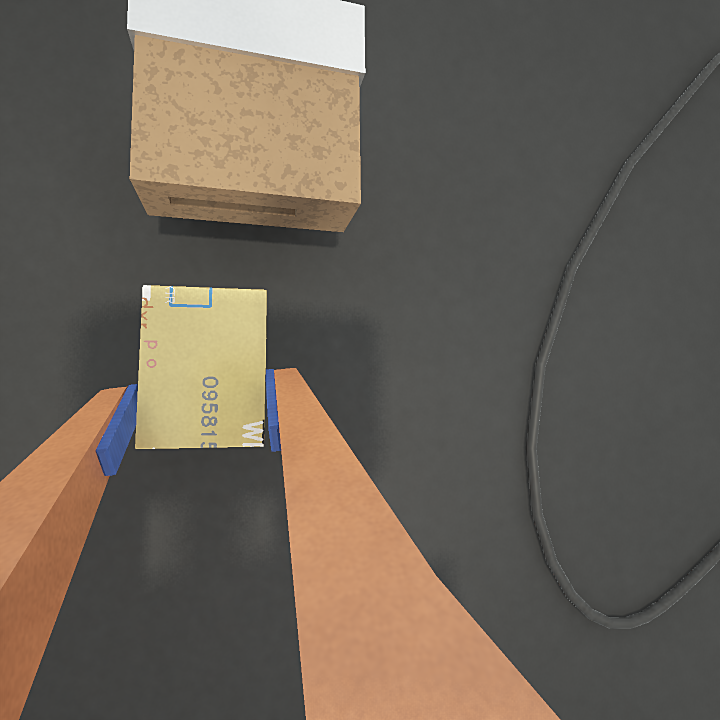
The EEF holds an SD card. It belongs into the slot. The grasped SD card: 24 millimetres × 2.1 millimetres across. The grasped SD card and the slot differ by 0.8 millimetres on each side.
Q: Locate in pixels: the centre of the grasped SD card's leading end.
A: [207, 288]
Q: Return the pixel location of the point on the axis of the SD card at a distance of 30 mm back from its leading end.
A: [202, 437]
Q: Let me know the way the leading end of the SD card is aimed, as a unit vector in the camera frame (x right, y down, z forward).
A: [-0.01, -0.99, 0.11]
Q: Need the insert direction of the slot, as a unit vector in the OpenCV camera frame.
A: [-0.01, -1.00, 0.09]
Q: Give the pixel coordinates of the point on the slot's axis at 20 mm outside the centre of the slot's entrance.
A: [233, 300]
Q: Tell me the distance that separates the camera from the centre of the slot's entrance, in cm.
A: 10.0 cm
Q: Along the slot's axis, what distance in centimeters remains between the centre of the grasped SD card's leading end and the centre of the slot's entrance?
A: 1.75 cm
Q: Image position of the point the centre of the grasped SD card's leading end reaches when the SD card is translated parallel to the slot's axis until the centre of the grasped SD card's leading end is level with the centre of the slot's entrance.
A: [208, 206]
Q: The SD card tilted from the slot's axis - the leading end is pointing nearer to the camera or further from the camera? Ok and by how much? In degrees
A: Further, 1°
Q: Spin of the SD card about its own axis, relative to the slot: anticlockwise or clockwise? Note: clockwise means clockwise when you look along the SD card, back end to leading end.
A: Anticlockwise
